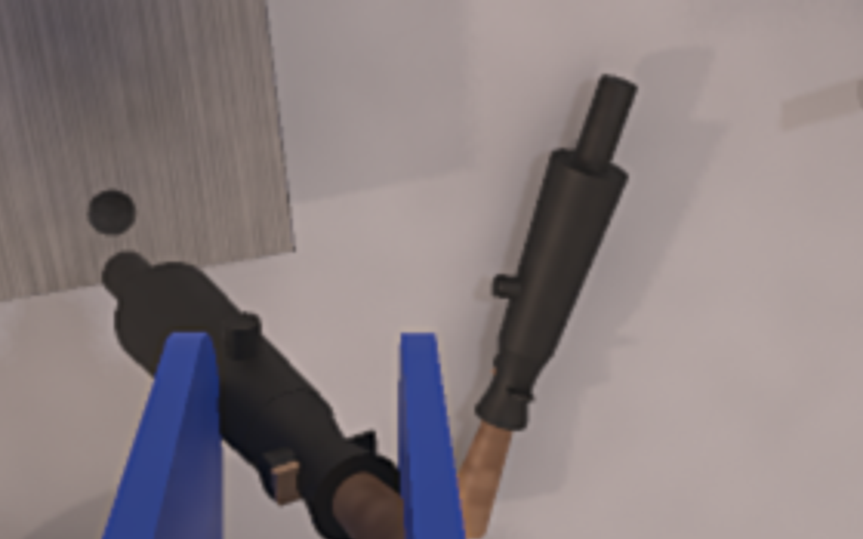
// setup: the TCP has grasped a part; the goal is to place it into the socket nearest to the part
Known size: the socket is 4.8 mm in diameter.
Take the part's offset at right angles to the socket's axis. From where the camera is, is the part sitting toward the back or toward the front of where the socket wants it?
front
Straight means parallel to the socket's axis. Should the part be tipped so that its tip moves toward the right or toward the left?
Its tip should move toward the right.
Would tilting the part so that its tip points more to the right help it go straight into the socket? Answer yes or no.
yes
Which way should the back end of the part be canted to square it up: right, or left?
It should be canted left.
